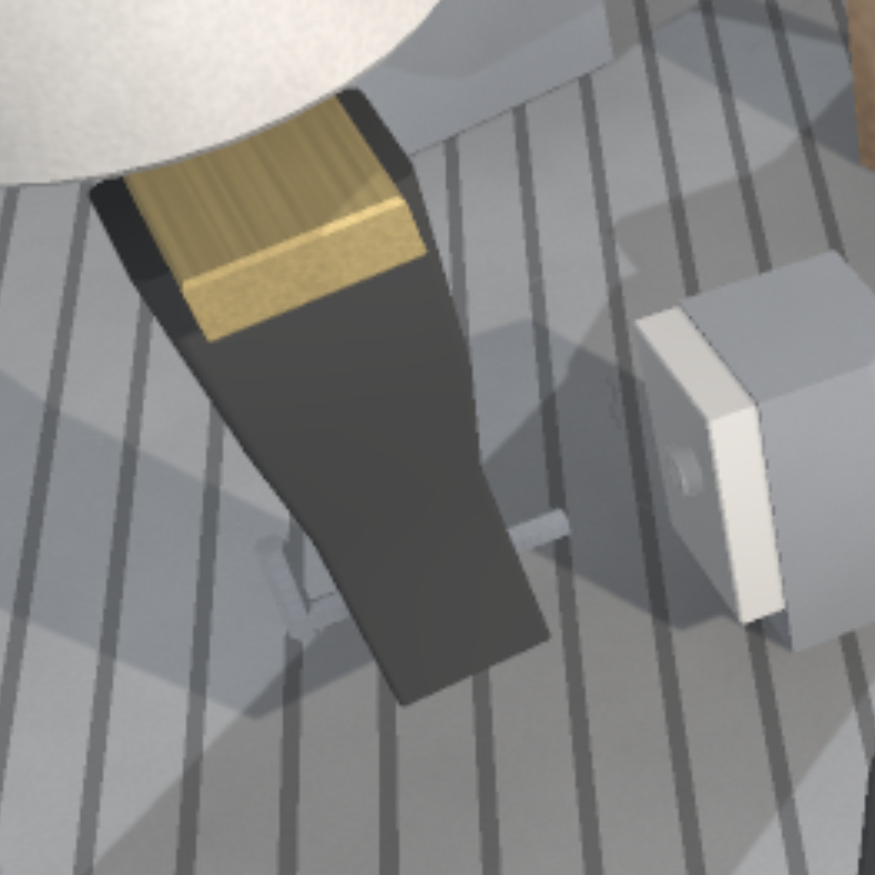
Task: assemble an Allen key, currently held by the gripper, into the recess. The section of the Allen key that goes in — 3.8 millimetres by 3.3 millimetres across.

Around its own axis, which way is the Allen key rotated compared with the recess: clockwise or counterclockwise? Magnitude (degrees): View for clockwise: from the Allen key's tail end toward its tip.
Can't tell exactly from this view: somewhere between 45° clockwise and 7° counterclockwise. A closer look or another angle would help.
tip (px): [565, 520]
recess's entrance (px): [674, 473]
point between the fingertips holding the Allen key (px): [440, 607]
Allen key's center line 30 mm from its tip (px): [336, 606]
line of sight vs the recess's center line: 77°
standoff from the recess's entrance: 15.2 mm
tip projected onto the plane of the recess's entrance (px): [676, 480]
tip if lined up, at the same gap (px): [563, 512]
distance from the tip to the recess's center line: 1.1 mm
